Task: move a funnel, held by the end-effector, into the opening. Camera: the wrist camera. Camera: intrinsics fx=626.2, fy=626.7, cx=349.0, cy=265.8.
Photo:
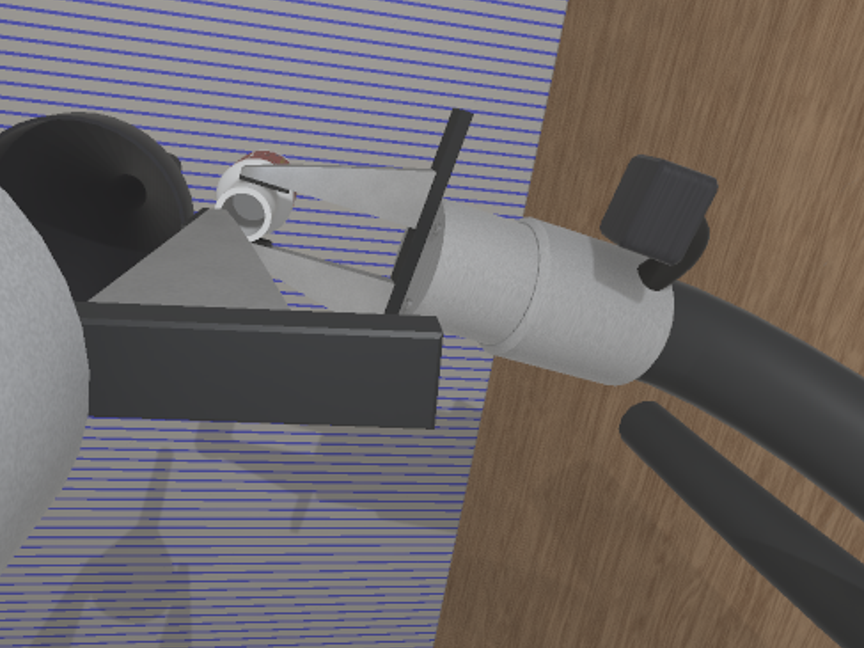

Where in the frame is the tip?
(167, 166)

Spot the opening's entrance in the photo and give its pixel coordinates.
(242, 215)

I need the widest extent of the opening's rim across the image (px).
45 px

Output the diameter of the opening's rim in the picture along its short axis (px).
43 px

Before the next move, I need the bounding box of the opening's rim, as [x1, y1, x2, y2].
[220, 193, 264, 236]

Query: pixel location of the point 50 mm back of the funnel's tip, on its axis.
(123, 195)

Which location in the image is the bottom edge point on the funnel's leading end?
(168, 180)

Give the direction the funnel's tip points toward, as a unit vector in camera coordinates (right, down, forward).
[-0.05, -0.30, 0.95]

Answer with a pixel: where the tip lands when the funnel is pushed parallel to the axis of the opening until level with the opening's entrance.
(187, 157)

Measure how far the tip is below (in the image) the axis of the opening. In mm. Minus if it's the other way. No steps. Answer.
-21.9

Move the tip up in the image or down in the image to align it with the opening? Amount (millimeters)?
down, 21.9 mm

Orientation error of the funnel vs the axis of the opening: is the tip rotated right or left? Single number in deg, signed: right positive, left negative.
-1.3

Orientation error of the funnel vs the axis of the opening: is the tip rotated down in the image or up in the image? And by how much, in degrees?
up, 1.8 degrees

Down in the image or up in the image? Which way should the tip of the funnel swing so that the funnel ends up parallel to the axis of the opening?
down

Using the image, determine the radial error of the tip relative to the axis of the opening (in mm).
29.4 mm
